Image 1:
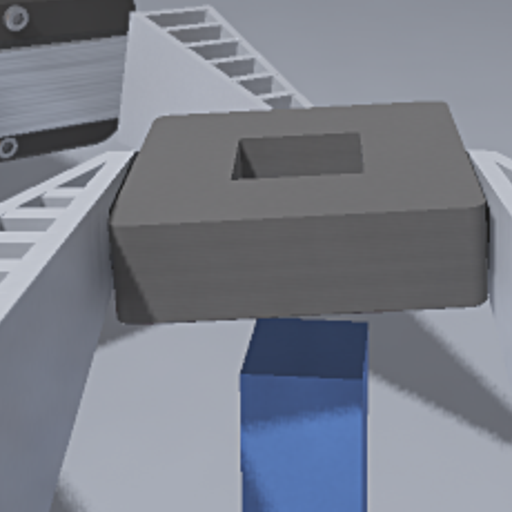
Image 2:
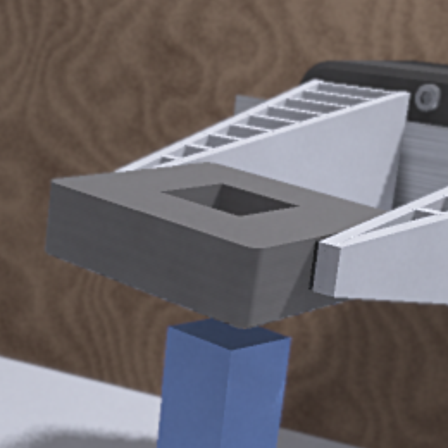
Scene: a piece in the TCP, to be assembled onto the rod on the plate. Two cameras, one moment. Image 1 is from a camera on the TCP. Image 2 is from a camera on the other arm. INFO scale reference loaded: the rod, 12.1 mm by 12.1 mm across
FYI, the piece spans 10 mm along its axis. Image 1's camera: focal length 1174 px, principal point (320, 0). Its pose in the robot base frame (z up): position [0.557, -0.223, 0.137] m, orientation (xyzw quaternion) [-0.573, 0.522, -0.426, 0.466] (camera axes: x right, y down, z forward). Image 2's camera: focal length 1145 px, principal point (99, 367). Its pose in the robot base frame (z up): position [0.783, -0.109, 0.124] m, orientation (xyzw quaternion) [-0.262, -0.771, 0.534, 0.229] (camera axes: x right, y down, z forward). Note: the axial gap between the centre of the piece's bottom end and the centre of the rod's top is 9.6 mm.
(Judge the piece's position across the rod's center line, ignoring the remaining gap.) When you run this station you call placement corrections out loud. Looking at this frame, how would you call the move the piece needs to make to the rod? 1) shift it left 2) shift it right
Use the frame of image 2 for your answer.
2

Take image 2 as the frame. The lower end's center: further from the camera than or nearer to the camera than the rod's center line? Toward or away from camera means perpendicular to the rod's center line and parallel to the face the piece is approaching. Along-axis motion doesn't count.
nearer

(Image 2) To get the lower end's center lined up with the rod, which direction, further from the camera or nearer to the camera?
further

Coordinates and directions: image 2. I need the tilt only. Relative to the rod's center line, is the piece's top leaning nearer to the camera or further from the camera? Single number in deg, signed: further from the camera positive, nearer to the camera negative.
-2

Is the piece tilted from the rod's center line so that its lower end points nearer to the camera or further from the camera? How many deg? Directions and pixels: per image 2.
2° further

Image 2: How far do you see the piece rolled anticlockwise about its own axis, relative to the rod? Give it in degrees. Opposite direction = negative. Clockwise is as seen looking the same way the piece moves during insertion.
5

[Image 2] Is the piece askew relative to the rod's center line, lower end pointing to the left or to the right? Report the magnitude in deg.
2° left

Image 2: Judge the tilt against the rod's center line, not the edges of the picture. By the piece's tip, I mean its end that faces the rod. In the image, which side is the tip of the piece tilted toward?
Left

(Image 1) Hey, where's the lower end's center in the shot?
(304, 243)

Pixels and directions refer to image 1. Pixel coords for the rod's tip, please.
(307, 346)

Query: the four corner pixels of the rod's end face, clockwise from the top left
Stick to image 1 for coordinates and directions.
(257, 316), (368, 321), (362, 379), (239, 374)

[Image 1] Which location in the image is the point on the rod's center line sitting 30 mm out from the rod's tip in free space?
(306, 65)

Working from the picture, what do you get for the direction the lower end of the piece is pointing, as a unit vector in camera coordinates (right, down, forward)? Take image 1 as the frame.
[0.06, 0.98, 0.19]

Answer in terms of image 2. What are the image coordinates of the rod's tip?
(229, 331)

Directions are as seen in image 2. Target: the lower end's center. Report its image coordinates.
(219, 270)

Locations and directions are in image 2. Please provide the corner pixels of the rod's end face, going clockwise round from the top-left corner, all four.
(168, 326), (227, 314), (290, 337), (231, 350)

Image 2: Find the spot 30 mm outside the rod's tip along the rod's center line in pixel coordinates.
(254, 114)

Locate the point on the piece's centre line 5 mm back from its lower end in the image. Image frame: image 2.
(224, 234)

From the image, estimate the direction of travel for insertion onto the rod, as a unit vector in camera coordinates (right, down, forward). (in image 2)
[-0.07, 0.94, 0.32]

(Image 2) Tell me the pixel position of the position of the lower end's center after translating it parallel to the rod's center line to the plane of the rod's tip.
(211, 337)

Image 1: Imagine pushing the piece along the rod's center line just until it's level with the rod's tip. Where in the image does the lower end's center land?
(304, 326)

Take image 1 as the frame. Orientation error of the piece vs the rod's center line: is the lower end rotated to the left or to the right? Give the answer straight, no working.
right
